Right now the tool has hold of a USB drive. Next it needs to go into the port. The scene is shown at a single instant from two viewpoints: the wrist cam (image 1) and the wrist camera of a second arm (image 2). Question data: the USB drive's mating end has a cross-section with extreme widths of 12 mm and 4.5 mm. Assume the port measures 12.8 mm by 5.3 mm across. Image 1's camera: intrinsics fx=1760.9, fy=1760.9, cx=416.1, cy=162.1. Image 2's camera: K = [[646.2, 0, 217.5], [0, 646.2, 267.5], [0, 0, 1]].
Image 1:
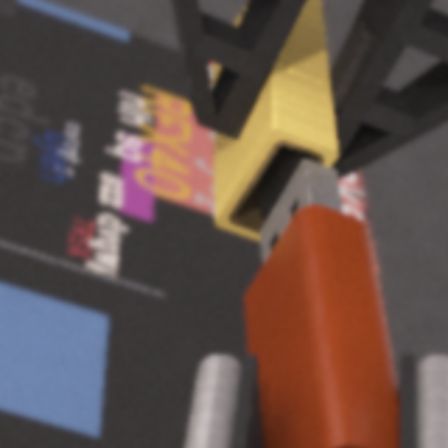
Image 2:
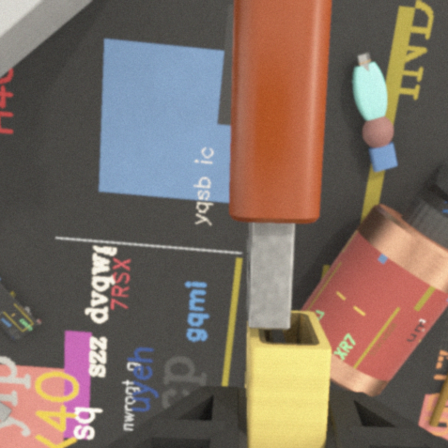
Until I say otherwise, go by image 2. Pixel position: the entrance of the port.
[285, 327]

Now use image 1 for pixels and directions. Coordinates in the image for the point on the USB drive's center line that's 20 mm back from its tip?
[312, 310]

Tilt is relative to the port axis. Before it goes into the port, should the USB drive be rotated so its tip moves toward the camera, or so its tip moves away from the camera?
It should be rotated so its tip moves toward the camera.

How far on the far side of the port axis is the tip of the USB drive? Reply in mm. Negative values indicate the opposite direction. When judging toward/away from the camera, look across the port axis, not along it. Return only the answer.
0.5

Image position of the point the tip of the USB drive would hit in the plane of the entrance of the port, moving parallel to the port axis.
[297, 191]

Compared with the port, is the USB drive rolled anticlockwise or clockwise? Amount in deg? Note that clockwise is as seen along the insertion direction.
0.7° anticlockwise

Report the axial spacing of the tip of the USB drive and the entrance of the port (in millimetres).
1.9

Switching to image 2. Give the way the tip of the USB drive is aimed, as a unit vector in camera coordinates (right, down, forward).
[-0.02, 0.97, 0.24]

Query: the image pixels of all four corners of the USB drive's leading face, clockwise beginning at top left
[245, 298], [281, 299], [290, 330], [248, 329]

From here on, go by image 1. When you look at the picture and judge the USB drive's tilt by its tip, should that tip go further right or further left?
The tip should go further right.

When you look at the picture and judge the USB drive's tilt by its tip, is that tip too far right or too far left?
The tip is too far left.

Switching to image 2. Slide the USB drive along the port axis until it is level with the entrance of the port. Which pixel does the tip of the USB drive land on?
[265, 328]

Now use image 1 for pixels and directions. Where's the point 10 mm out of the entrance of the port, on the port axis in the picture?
[279, 243]

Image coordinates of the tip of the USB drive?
[298, 201]

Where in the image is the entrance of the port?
[276, 189]

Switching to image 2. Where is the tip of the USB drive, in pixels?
[266, 313]

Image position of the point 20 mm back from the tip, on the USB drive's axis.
[273, 139]

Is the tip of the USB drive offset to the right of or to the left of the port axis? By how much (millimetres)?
2.4 mm left
